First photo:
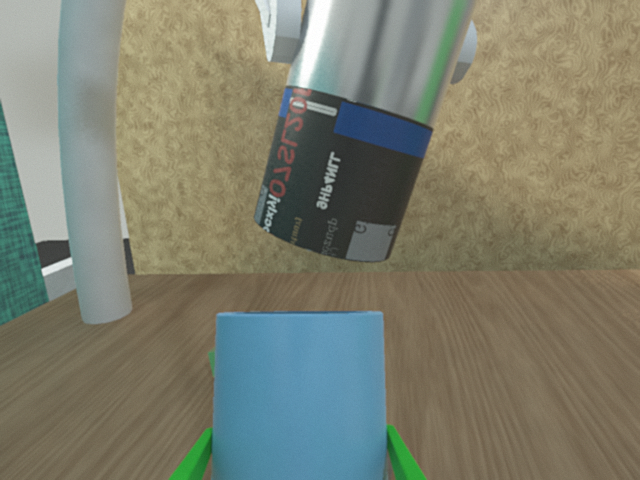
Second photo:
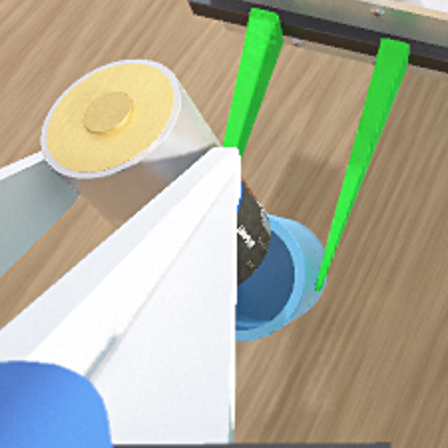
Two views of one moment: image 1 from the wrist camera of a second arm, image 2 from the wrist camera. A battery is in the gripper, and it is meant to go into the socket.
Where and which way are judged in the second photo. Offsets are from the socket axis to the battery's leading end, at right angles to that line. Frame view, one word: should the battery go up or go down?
down

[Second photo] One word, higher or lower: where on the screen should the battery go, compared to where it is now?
lower

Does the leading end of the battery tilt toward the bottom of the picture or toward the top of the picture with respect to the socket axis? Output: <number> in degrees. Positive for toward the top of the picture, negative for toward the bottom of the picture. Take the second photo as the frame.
-27

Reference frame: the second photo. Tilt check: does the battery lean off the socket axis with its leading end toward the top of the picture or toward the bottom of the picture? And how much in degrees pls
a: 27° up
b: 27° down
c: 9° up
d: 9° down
b

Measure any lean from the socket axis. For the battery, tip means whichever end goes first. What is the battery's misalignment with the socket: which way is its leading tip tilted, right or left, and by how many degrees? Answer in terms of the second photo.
Right, 10 degrees

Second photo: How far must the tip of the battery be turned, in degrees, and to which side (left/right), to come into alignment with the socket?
10 degrees, left
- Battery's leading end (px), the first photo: (322, 234)
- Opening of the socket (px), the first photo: (300, 312)
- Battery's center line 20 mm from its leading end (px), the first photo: (347, 150)
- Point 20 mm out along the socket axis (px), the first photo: (300, 232)
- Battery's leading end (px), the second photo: (216, 243)
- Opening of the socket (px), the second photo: (241, 275)
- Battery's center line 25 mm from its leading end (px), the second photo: (179, 198)
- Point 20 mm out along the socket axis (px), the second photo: (224, 278)
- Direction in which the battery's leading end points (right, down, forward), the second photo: [0.20, 0.55, 0.81]
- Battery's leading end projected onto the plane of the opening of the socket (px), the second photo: (231, 243)
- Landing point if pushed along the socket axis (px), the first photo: (323, 313)

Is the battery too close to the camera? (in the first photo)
Yes.
